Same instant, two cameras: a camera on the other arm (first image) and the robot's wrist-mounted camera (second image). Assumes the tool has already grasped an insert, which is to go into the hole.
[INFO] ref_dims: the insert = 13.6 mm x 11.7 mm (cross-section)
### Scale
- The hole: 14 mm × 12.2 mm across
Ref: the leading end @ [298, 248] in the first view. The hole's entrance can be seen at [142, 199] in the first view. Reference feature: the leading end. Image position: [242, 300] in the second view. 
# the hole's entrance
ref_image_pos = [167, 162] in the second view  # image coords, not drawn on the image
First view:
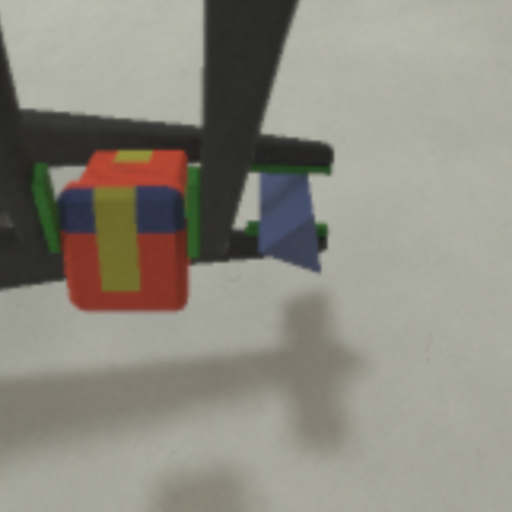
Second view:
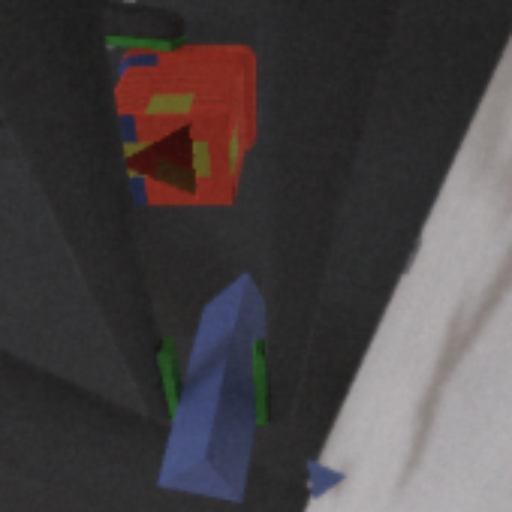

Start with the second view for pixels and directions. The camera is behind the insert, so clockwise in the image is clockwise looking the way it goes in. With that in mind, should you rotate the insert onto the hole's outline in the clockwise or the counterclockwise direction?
Rotate it in the clockwise direction.
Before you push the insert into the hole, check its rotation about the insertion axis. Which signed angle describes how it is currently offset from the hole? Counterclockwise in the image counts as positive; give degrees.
+20°
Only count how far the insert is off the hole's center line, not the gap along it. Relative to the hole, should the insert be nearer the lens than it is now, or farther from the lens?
Nearer
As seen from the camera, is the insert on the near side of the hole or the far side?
far
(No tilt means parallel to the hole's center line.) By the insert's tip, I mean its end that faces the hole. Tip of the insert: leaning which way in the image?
Right
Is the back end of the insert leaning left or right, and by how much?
Left, 4°
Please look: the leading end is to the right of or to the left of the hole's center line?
right
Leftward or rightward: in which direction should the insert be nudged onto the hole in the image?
Leftward
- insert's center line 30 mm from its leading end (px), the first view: [291, 183]
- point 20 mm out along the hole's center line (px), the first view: [155, 164]
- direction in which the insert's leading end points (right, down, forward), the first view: [-0.05, 0.64, -0.77]
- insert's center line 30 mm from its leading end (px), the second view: [211, 436]
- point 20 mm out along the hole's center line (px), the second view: [141, 245]
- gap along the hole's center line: 0.7 mm
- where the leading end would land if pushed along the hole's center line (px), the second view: [242, 297]
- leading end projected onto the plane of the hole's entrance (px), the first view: [298, 249]
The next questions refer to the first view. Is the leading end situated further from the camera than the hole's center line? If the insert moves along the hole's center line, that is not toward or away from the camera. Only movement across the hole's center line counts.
yes
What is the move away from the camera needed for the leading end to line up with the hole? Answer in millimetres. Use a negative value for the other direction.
-7.6
